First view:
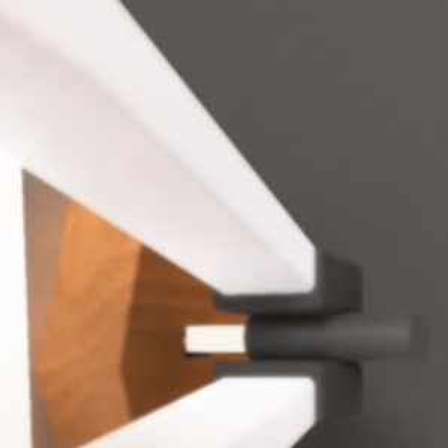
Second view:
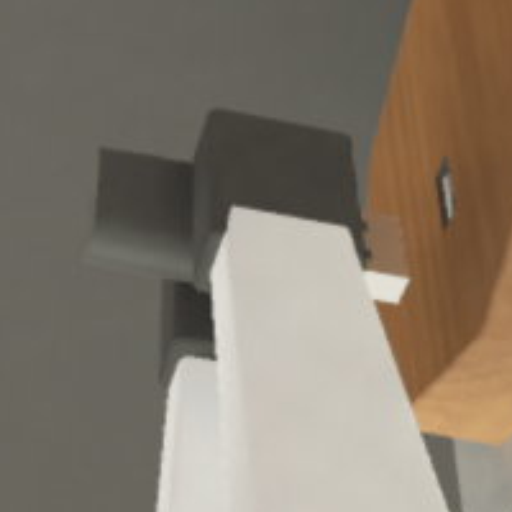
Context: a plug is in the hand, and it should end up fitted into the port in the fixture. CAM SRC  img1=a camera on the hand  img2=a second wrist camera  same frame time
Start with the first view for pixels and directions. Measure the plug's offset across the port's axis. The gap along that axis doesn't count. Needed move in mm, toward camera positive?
-15 mm
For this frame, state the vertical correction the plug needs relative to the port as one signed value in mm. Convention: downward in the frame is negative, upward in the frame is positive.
-1 mm
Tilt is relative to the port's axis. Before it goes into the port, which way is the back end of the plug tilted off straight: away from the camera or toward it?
The back end is tilted 3° toward the camera.
